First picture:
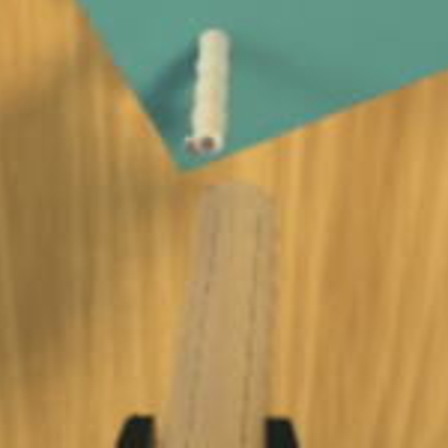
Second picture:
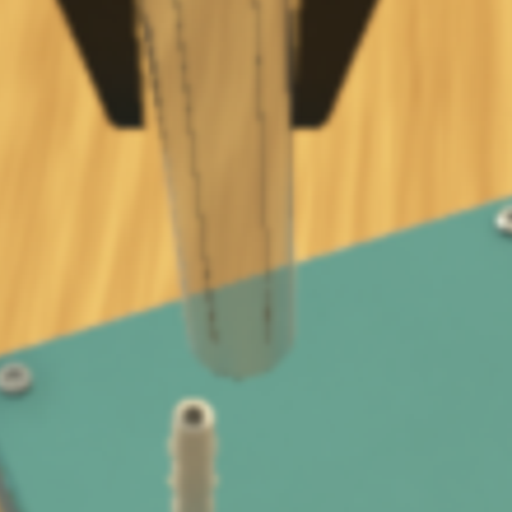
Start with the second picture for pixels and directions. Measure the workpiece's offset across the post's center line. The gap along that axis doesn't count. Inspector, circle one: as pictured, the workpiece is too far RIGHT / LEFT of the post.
Right

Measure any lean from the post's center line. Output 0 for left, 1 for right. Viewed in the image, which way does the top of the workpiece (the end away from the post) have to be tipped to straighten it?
1

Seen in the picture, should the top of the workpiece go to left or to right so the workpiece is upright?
right

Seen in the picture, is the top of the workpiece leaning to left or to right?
left

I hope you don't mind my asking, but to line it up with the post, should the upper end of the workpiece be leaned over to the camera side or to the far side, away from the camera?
Far side

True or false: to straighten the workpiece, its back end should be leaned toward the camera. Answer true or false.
false

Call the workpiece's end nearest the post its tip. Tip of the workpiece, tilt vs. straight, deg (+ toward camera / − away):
-5°
